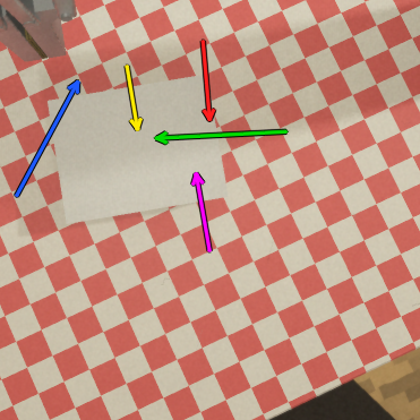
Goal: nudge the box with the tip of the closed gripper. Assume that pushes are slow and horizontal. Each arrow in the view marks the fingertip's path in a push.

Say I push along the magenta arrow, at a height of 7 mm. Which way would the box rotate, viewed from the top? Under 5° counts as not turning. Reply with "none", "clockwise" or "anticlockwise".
anticlockwise
